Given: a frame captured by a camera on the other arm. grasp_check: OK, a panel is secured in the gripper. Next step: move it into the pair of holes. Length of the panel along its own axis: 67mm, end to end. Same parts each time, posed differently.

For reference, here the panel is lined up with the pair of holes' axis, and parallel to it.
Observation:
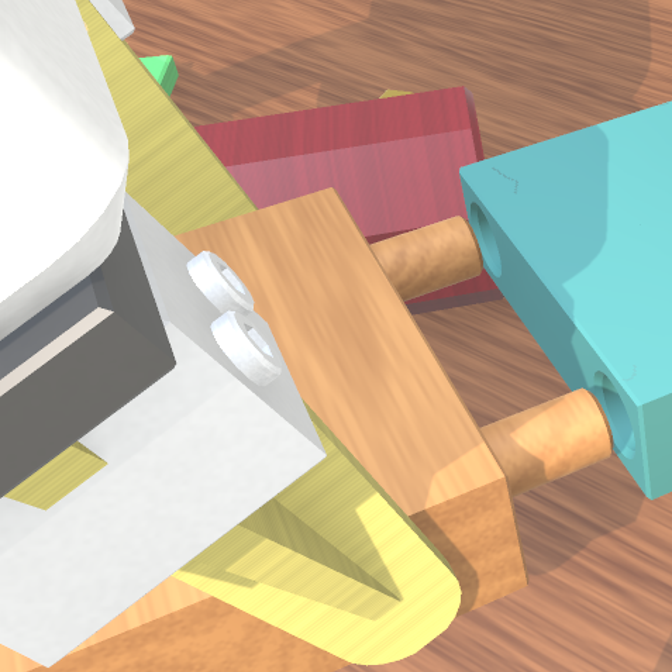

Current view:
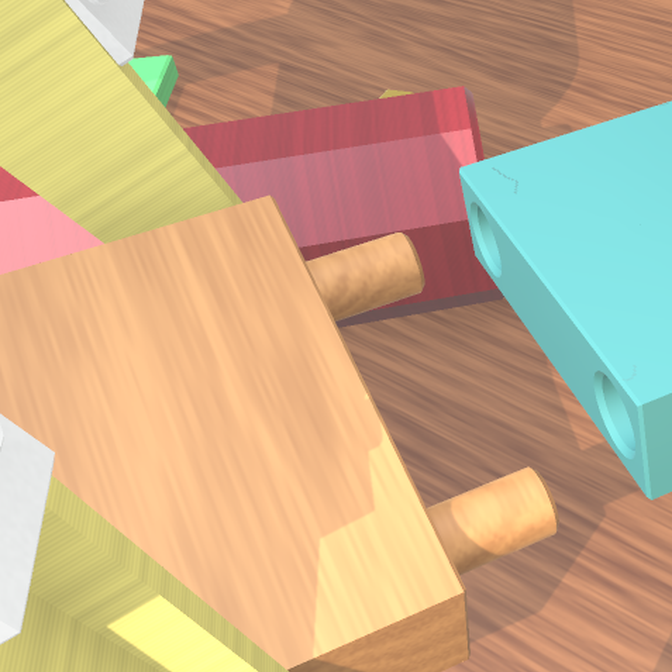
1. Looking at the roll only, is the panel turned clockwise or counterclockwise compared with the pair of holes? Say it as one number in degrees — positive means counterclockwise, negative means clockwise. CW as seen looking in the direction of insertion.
-15.0
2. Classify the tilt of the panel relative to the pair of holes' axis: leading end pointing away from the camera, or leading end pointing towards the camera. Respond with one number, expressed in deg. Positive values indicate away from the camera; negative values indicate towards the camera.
2.4
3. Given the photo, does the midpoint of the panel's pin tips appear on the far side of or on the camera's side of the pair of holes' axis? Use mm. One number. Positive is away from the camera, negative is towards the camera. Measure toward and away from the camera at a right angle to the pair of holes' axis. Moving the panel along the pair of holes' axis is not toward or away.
3
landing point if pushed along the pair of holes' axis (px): x=547, y=345
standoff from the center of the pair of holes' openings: 10 mm

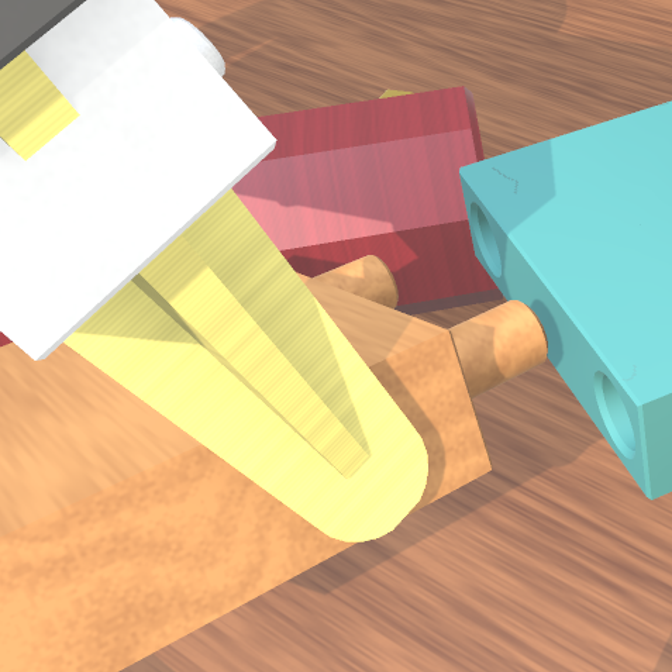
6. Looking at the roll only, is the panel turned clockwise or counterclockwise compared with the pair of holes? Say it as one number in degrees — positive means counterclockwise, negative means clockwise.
19.3
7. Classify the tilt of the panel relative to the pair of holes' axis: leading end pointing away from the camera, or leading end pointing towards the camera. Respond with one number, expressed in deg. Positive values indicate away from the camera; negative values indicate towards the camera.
12.1
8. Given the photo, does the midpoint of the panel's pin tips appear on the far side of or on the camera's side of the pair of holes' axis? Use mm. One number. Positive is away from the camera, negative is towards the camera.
13
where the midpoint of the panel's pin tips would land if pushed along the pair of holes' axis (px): x=506, y=283
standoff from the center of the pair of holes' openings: 8 mm

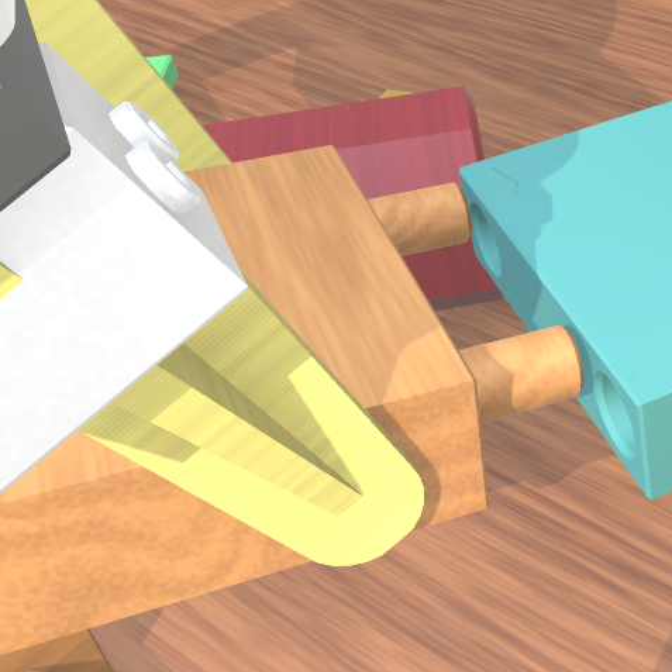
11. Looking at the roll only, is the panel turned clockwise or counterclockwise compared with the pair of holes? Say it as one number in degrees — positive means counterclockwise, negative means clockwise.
4.3
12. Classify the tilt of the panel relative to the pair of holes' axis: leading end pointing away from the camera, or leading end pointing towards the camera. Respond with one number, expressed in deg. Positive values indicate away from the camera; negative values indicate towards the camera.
2.1
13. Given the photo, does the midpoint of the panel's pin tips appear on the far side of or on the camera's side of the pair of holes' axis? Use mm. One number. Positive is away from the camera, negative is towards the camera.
4
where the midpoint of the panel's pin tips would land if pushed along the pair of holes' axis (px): x=520, y=275
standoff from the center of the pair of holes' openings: 1 mm

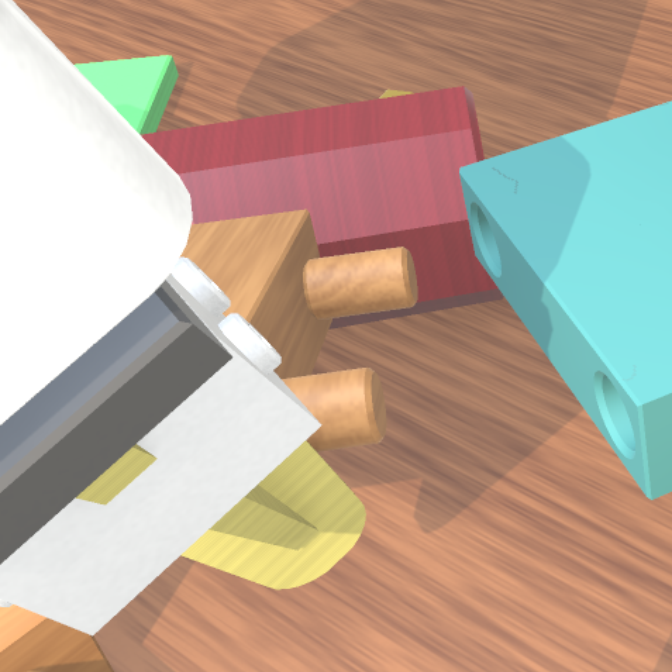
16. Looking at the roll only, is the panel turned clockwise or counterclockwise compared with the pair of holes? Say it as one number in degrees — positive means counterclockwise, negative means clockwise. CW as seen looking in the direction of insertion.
16.6
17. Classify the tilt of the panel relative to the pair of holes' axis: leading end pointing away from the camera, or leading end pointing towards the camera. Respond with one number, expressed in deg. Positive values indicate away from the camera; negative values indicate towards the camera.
-17.1
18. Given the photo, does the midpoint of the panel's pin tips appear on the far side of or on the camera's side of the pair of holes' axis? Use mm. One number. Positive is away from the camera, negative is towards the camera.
6
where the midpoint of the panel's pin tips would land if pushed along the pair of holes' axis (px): x=521, y=289
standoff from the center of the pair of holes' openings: 16 mm

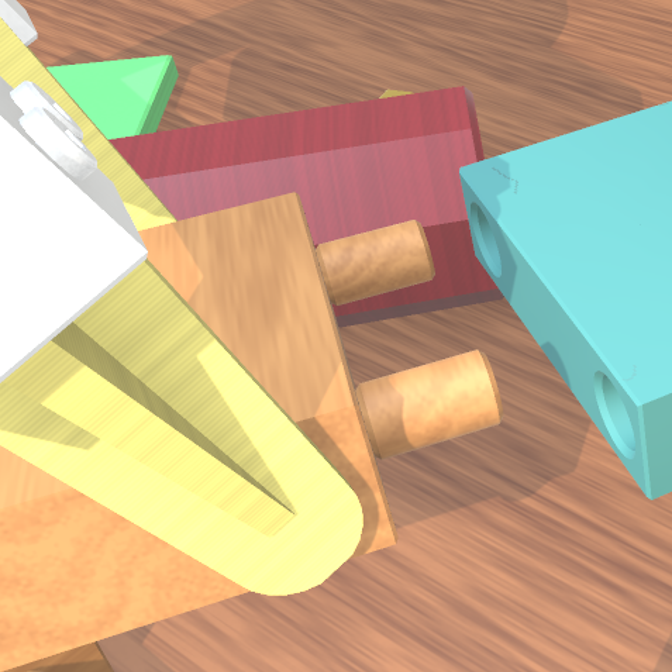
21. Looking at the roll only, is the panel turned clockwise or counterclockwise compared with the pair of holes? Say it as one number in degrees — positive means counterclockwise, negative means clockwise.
11.1
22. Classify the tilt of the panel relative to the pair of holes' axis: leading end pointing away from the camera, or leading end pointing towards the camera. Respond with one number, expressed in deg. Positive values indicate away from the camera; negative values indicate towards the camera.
-5.4
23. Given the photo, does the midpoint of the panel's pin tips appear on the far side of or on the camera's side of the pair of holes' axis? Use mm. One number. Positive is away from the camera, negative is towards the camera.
0
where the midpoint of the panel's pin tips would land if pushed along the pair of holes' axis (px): x=530, y=283
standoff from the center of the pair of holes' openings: 10 mm

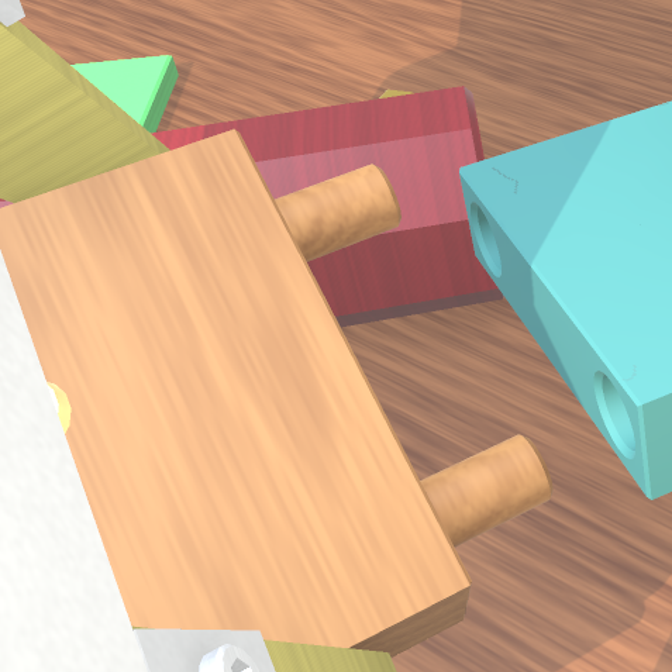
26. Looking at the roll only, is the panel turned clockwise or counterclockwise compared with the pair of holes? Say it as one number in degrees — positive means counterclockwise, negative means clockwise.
-28.6
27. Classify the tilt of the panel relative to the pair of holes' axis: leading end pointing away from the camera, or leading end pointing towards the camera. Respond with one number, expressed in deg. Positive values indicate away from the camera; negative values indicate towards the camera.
2.5
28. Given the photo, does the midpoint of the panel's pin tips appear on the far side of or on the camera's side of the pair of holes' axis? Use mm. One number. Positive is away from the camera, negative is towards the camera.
-1
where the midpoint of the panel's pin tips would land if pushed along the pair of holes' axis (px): x=537, y=297
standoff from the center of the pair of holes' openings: 10 mm

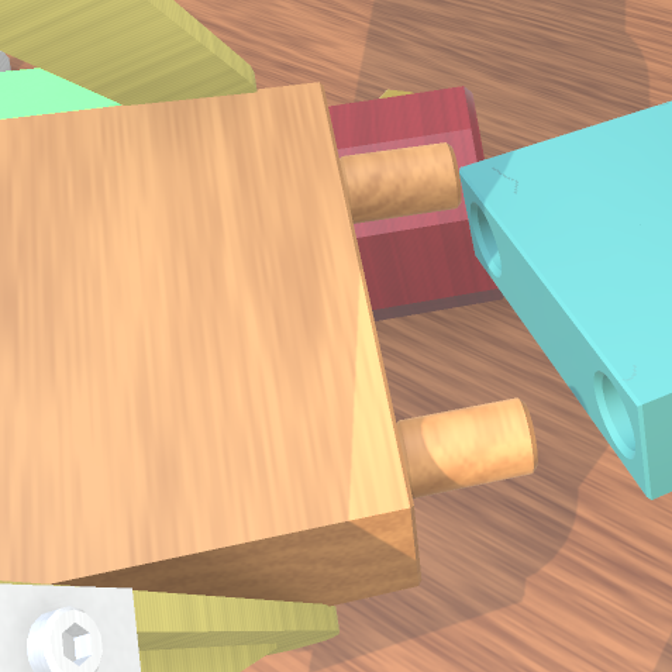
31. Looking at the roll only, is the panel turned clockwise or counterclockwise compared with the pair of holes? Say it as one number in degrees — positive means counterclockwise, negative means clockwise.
-15.5
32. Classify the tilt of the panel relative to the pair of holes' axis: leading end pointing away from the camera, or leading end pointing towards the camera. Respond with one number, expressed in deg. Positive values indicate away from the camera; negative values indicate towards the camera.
-4.0
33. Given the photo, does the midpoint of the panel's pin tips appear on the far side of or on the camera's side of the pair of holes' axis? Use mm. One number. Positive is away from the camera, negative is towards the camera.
-6
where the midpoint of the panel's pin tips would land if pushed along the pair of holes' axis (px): x=540, y=277
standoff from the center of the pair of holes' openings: 6 mm
